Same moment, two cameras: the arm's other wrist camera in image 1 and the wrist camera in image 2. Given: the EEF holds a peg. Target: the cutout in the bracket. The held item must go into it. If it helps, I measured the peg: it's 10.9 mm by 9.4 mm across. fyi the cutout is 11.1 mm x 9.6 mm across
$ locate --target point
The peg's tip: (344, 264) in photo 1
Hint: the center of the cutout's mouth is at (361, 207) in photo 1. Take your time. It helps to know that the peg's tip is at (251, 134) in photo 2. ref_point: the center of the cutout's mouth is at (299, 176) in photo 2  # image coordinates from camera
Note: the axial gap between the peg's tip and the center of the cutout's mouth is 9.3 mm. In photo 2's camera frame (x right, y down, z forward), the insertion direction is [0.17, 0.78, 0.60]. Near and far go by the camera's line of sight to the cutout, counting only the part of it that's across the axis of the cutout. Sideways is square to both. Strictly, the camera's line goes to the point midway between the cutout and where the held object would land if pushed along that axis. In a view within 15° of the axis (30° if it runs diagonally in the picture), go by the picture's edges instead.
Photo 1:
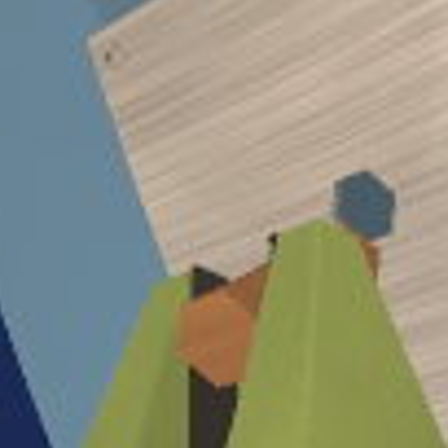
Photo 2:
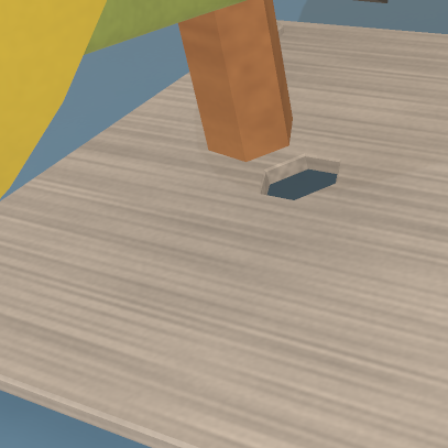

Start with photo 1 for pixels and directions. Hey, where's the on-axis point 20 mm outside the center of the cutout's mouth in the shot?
(279, 237)
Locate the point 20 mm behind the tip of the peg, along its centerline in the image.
(278, 305)
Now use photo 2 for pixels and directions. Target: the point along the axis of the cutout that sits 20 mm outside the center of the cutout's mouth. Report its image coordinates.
(260, 25)
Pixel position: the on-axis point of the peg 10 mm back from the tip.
(235, 59)
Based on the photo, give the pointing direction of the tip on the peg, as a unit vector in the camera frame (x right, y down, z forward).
[0.08, 0.70, 0.71]
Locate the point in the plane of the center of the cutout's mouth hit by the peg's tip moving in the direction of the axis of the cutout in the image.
(270, 201)
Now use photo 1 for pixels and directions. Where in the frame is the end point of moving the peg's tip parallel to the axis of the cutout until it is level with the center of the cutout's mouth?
(378, 248)
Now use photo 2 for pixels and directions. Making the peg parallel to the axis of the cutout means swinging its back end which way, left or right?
Left
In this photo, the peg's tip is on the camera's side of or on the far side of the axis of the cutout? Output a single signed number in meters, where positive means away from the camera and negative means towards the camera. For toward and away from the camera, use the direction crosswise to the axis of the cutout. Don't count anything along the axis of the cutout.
-0.0044
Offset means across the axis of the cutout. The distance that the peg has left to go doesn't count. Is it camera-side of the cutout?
Yes.
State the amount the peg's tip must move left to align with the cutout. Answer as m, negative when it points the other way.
-0.0043
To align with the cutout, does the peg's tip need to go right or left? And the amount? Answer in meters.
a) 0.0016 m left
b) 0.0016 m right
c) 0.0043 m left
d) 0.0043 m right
d
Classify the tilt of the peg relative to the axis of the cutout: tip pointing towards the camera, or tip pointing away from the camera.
Away
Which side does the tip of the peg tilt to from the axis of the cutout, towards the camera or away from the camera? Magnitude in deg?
9° away
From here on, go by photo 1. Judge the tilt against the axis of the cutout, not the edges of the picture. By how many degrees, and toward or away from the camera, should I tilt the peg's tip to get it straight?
9 degrees, toward the camera.
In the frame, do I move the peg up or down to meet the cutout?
up
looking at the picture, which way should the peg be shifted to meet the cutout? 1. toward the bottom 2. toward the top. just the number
2
